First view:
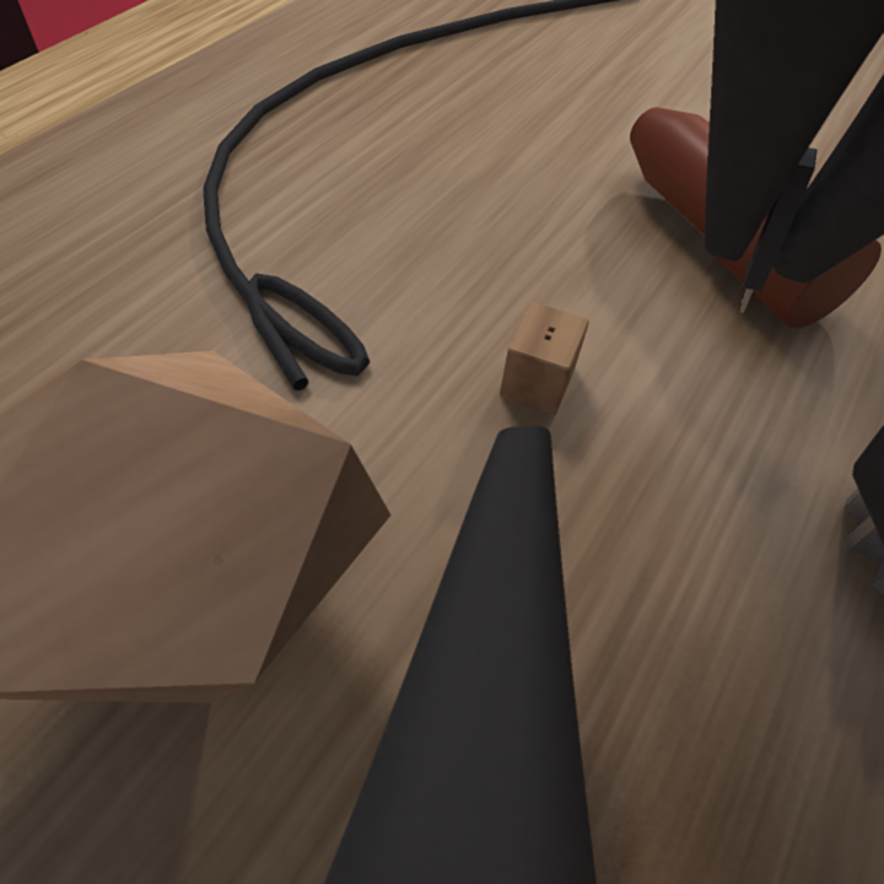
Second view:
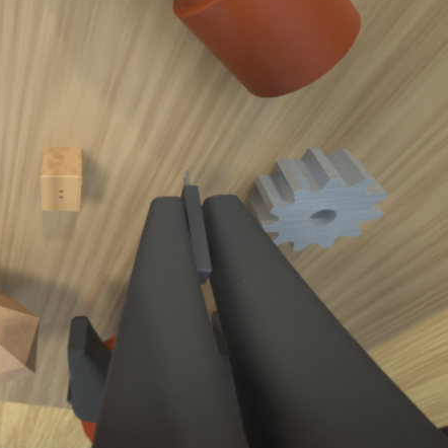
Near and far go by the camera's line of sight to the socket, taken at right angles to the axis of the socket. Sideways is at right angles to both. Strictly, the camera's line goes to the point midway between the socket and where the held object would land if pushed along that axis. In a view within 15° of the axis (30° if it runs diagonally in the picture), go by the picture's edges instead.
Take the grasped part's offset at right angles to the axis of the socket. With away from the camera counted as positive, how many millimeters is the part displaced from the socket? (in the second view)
-9.7 mm

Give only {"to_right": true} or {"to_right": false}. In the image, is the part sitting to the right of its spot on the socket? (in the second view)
{"to_right": true}

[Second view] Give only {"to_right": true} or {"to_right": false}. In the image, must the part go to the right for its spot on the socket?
{"to_right": false}

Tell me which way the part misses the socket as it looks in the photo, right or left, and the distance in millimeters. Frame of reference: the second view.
Right, 37.3 millimeters

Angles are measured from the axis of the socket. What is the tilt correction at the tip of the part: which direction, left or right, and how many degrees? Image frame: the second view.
Left, 5°
